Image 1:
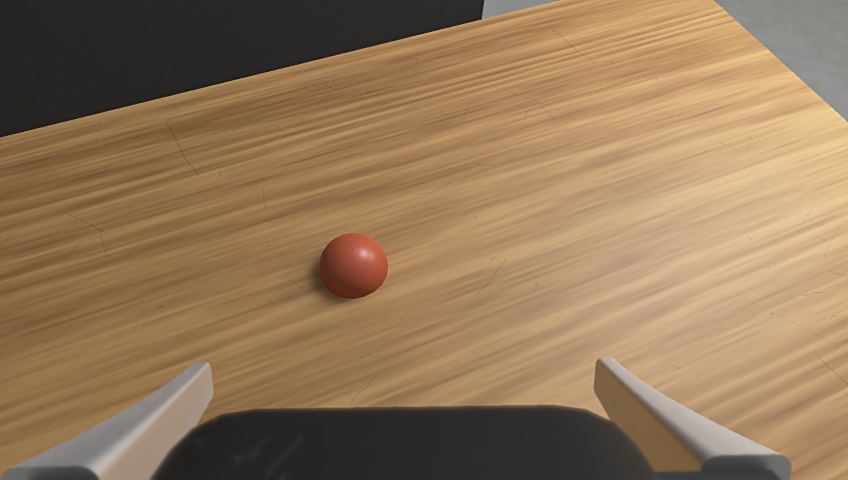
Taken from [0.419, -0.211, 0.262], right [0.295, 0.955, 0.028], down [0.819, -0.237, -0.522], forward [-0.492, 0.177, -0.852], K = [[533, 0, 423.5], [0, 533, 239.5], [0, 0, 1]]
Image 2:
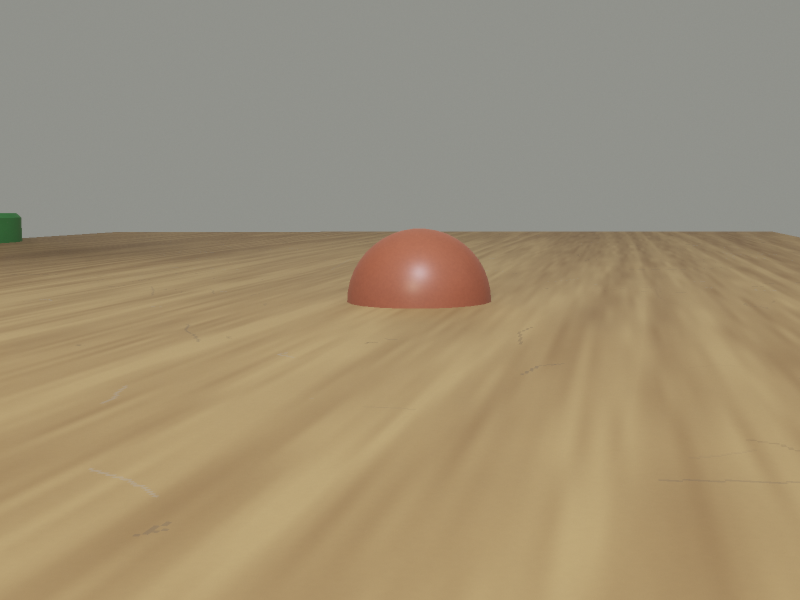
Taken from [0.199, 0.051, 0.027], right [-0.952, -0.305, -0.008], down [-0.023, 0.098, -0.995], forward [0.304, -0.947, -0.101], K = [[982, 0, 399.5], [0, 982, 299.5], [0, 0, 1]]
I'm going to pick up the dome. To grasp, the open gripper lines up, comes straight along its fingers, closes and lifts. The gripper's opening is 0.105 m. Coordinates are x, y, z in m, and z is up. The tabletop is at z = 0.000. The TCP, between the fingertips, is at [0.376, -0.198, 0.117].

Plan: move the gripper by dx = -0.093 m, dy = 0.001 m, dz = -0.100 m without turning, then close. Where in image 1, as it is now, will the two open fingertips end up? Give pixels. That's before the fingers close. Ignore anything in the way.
[256, 266] and [458, 265]

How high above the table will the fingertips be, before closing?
0.017 m

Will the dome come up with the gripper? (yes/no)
no

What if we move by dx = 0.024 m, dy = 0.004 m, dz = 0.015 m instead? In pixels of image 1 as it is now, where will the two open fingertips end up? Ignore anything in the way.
[221, 454] and [678, 447]

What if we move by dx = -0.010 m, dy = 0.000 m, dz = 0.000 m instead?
[208, 346] and [579, 342]

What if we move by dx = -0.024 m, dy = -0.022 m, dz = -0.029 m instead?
[163, 356] and [478, 353]
